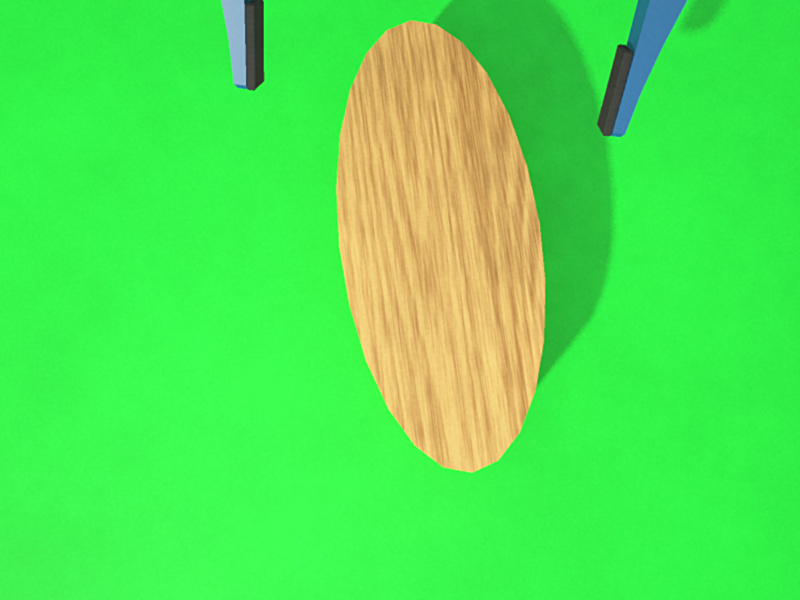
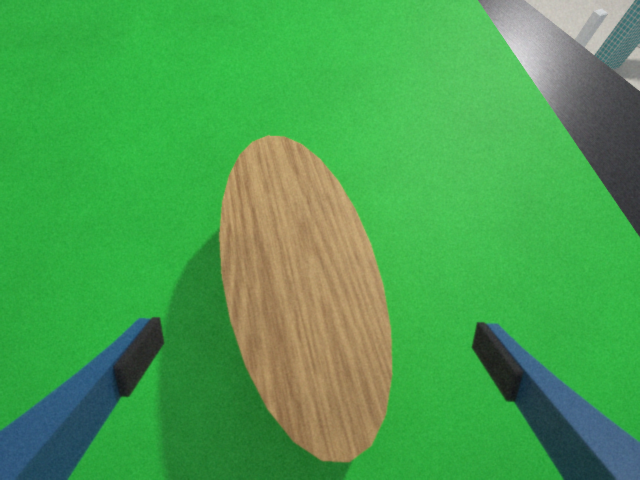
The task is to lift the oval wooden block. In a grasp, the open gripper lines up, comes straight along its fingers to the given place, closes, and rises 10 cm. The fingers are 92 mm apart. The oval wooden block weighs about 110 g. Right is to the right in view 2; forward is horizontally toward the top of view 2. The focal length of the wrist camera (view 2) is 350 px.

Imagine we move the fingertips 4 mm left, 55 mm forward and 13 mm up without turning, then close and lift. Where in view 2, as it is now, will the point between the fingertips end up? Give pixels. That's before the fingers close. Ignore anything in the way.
(309, 160)

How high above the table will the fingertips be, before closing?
57 mm

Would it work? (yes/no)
no
